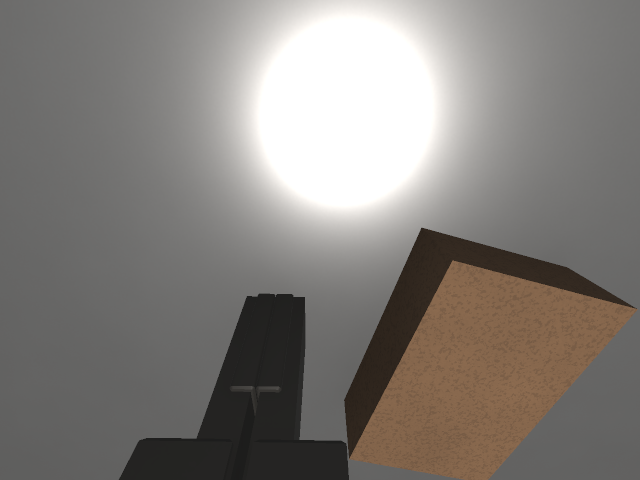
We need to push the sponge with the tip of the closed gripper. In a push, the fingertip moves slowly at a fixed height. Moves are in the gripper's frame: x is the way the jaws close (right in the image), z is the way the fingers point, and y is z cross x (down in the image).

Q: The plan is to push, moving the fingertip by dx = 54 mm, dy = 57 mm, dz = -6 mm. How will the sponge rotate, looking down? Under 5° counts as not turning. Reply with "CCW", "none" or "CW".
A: CCW
